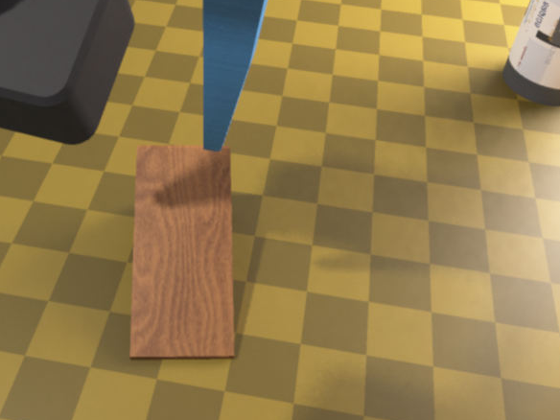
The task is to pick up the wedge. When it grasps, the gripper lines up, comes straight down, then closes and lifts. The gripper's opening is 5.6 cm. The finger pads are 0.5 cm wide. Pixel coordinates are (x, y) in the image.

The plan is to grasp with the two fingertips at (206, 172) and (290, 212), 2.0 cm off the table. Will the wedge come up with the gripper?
No
